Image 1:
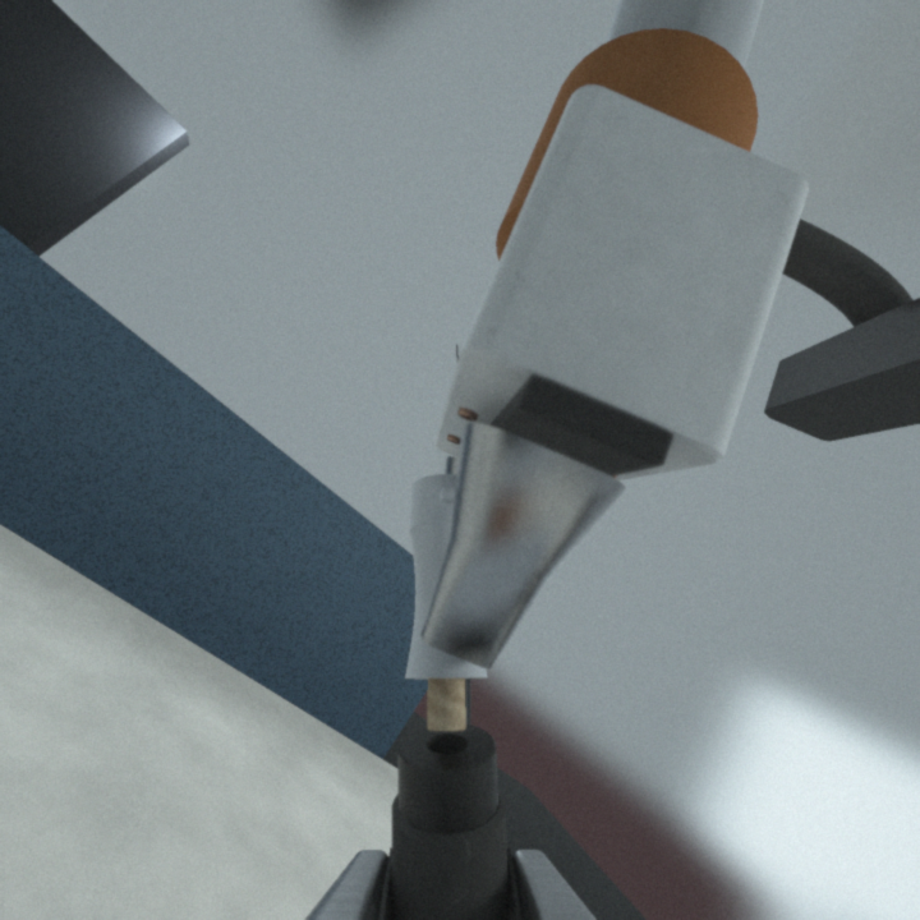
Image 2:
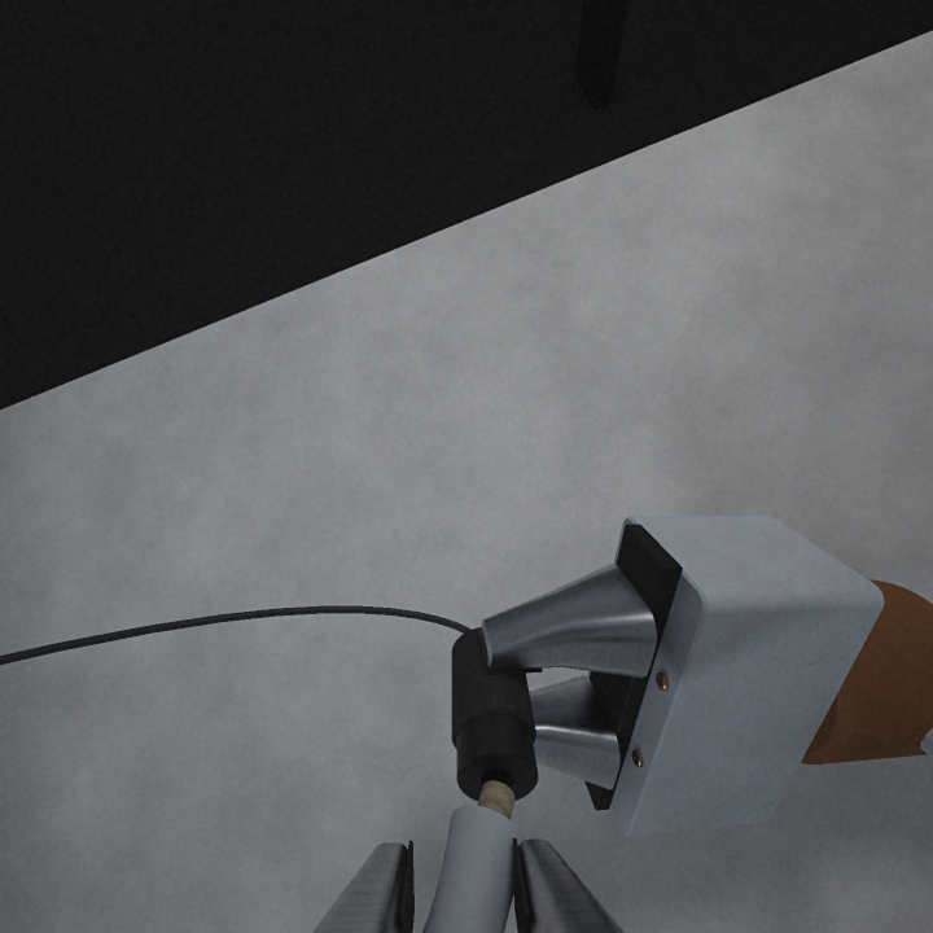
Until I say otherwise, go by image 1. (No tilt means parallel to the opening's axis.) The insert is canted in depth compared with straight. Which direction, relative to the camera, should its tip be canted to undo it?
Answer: Away from the camera
